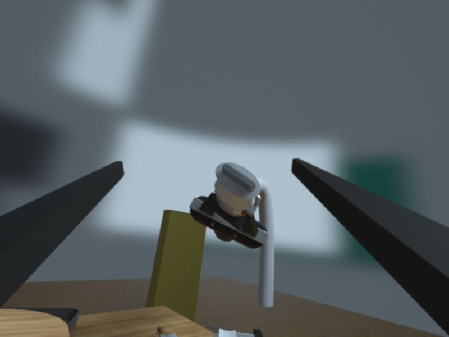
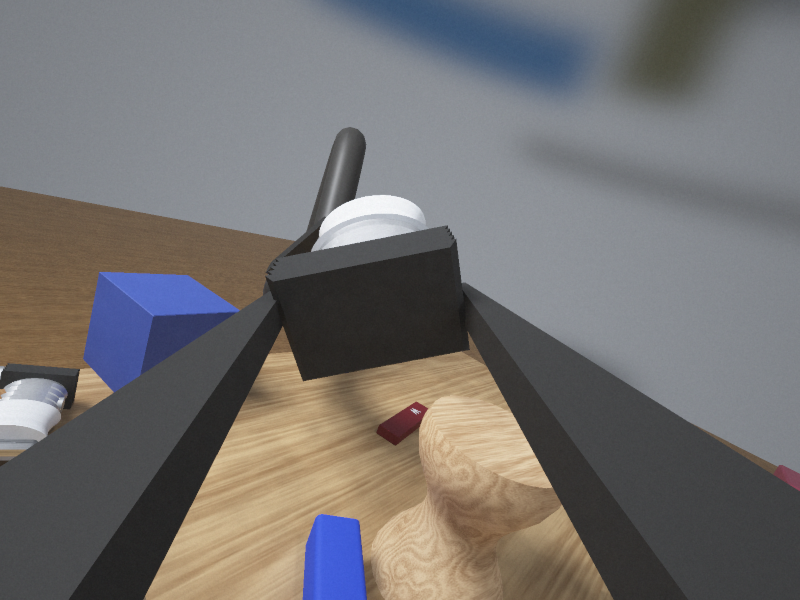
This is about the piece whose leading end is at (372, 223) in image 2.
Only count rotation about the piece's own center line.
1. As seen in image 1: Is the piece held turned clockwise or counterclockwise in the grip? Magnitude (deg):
11° clockwise

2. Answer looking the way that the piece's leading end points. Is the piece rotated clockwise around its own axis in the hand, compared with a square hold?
No

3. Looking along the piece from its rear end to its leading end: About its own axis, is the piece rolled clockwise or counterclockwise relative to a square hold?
Counterclockwise

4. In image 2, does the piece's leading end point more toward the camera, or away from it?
Away

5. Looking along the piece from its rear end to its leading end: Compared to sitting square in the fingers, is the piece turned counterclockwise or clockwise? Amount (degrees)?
11° counterclockwise
